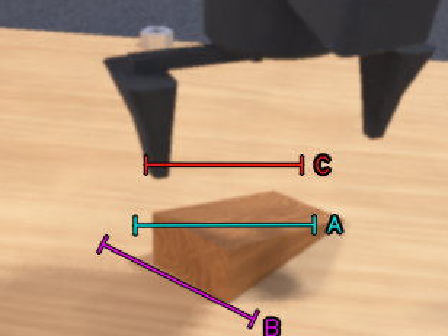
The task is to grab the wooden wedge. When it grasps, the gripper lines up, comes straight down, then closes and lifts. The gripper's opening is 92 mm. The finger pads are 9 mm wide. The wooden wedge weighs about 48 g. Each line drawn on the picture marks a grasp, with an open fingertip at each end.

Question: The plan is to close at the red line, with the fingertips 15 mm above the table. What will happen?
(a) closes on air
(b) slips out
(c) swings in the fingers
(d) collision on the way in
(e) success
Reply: a
